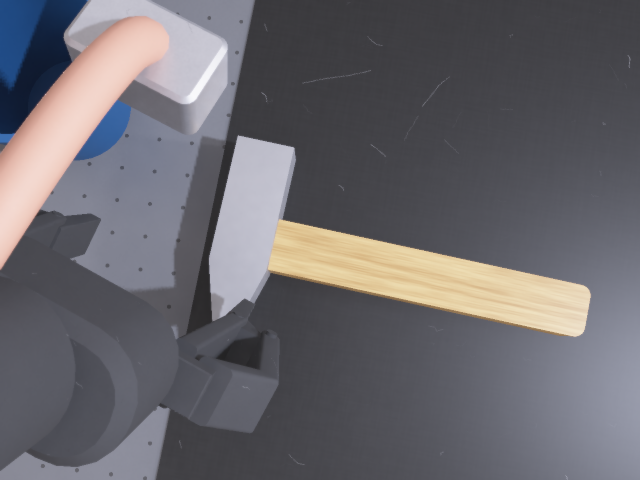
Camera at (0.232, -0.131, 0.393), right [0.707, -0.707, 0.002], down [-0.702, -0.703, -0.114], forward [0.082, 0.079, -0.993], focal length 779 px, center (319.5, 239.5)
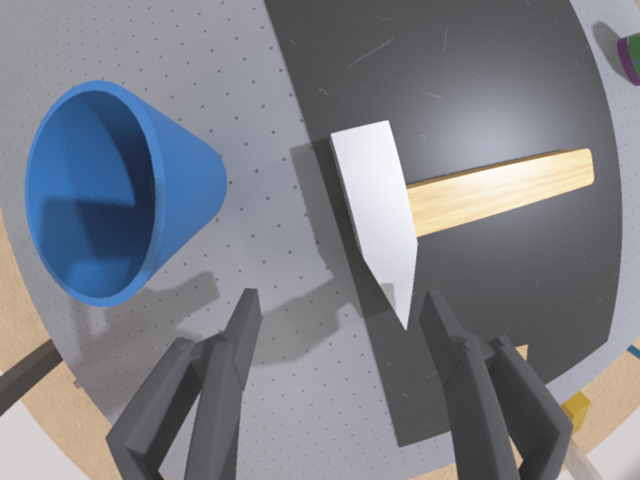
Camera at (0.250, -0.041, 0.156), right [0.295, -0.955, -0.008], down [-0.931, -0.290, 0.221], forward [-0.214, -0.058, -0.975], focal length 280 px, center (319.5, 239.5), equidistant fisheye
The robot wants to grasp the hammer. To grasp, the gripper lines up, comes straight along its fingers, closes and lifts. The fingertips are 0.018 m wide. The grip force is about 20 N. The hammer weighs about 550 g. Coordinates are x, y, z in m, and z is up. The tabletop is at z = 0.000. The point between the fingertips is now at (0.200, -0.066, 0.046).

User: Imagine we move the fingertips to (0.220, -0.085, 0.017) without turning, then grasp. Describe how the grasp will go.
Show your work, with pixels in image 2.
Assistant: Open fingertips: (315, 257) and (446, 258)
Their height above the table: 0.017 m
Way in: clear.
The fingers overlap it by 0.014 m from their tips.
Width at the pads: 0.027 m
Once gripped, the pads press on it about 10° from head-on.
Weight: about 550 g
Center of mass: (391, 209)
The pads can hold that.
Answer: It's held firmly, and lifts cleanly.

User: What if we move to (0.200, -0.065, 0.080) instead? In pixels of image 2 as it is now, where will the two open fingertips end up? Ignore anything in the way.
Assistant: (237, 345) and (448, 344)

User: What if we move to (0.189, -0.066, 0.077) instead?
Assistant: (237, 365) and (434, 365)

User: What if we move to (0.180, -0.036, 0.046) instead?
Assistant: (194, 319) and (347, 328)
